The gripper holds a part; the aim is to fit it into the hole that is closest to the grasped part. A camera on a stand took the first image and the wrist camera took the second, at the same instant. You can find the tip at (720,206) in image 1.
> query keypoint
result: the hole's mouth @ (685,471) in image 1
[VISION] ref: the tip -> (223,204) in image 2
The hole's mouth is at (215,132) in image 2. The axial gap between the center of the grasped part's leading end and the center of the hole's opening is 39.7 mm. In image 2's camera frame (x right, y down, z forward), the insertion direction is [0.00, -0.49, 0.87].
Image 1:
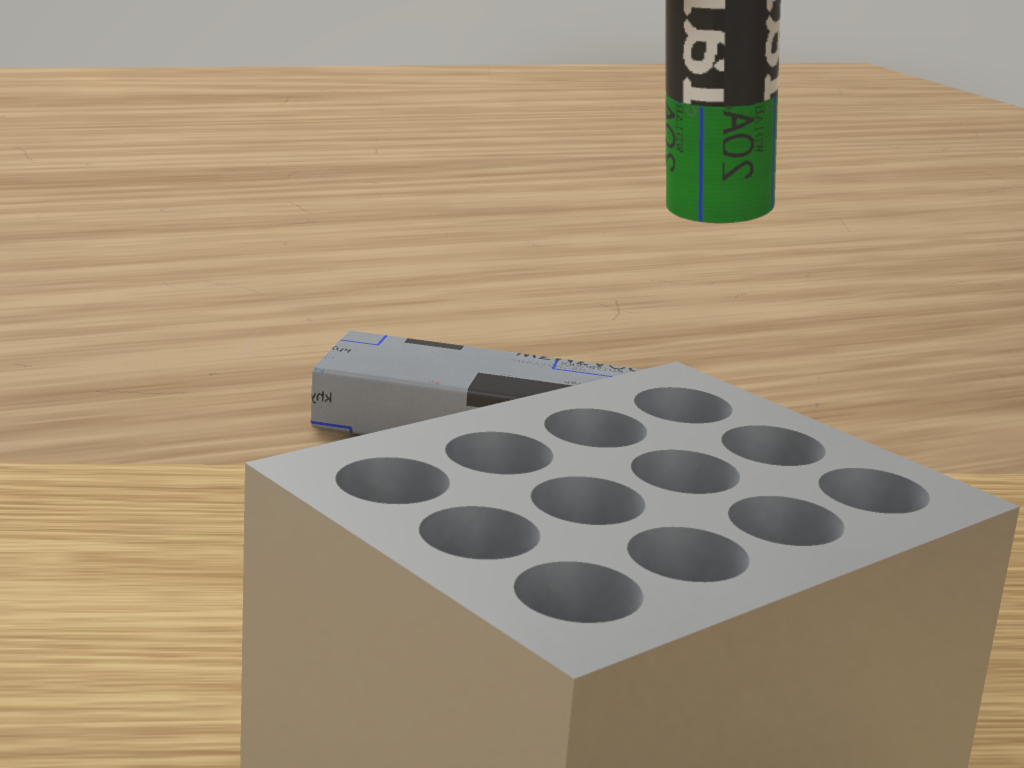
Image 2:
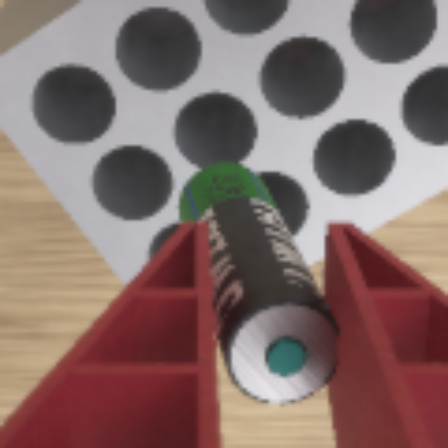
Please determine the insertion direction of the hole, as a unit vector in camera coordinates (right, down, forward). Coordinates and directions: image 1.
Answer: [-0.07, 0.93, 0.35]

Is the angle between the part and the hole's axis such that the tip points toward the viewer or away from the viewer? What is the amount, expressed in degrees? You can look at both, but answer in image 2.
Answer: Away, 4°

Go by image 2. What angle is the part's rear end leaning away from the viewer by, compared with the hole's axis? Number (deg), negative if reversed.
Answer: -4

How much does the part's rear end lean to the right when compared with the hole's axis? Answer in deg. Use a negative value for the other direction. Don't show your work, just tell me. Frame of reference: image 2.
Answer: 7

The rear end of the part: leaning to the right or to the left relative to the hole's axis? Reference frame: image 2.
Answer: Right

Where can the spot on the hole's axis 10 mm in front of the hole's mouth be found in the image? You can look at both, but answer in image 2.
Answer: (216,152)

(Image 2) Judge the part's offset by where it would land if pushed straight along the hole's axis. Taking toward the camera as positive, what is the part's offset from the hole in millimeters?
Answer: 3.4 mm

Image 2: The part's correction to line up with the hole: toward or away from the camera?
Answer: Away

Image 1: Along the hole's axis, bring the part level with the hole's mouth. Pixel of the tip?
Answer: (687,480)

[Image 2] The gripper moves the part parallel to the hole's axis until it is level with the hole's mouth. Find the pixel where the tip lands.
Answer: (218,114)

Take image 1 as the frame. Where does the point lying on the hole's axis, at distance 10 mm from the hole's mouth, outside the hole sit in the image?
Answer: (693,406)

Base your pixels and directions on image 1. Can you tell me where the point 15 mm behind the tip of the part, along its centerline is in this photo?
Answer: (721,95)

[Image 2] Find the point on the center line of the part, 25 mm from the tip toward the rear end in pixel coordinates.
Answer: (249,269)

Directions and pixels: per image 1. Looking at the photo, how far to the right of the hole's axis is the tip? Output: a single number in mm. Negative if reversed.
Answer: 0.4
